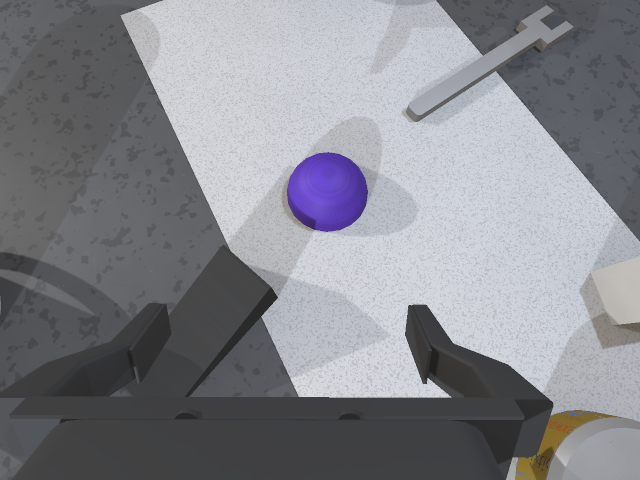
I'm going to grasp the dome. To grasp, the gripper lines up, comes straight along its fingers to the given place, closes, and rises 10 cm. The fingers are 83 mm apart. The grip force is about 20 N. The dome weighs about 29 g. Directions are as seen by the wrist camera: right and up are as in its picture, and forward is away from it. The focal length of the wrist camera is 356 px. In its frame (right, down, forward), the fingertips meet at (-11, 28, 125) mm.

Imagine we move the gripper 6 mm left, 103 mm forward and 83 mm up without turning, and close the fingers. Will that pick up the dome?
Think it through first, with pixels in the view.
Open fingertips: (227, 152) and (357, 153)
Their height above the table: 30 mm
Way in: clear.
The fingers overlap it by 2 mm from their tips.
They only catch its edge, so the first finger pushes it aside.
Answer: No.
